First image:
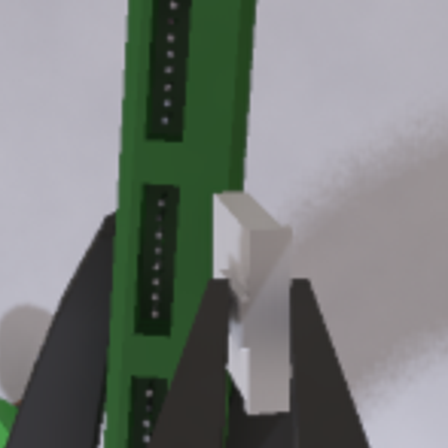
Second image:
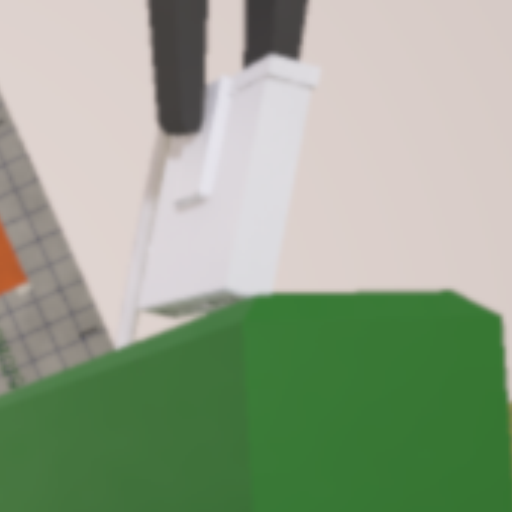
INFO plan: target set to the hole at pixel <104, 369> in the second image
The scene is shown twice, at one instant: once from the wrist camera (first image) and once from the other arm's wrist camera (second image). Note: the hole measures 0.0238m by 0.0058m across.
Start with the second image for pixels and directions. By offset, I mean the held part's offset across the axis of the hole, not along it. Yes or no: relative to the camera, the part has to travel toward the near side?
Yes
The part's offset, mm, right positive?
10 mm
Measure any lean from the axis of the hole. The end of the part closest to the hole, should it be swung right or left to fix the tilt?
It should be swung right.
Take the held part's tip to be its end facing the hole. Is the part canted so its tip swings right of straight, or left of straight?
Left
